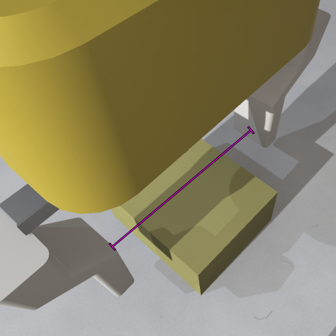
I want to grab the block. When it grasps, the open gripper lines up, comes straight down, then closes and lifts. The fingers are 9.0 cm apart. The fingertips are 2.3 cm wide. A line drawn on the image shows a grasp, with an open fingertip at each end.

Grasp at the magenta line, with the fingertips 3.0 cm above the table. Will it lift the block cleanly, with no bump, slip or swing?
No
